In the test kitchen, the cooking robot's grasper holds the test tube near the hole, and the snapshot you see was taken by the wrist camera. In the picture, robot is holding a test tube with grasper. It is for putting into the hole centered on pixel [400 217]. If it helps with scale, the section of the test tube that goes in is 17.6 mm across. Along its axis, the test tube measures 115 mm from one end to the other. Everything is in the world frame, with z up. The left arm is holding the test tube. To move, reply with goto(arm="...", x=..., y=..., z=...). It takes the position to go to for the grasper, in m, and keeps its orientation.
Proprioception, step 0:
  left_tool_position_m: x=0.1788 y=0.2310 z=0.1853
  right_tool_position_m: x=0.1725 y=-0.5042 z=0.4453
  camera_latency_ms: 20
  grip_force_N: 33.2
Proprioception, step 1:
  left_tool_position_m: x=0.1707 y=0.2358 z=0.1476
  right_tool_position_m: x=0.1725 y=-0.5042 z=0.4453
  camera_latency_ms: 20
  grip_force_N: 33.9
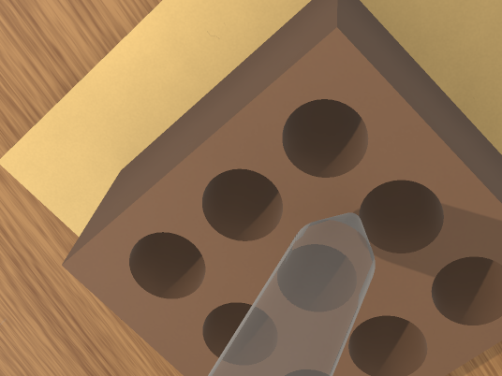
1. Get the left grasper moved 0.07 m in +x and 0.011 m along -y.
goto(arm="left", x=0.2407, y=0.2248, z=0.1476)

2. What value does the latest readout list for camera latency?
20 ms

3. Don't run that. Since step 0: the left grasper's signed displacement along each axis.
x=-0.0081 y=0.0048 z=-0.0377

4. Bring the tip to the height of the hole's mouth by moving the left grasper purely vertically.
goto(arm="left", x=0.1707, y=0.2358, z=0.1445)
